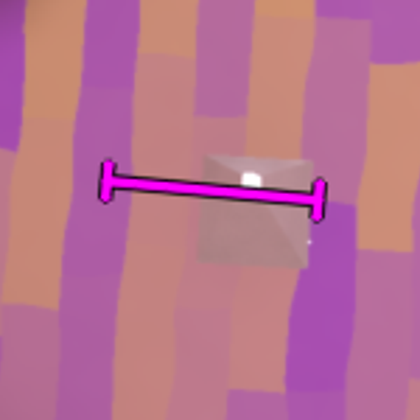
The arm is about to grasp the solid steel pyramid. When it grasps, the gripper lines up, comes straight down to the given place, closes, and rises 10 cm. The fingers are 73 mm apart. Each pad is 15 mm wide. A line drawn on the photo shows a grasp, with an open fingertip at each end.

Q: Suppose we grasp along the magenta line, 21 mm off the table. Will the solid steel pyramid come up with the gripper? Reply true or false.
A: true
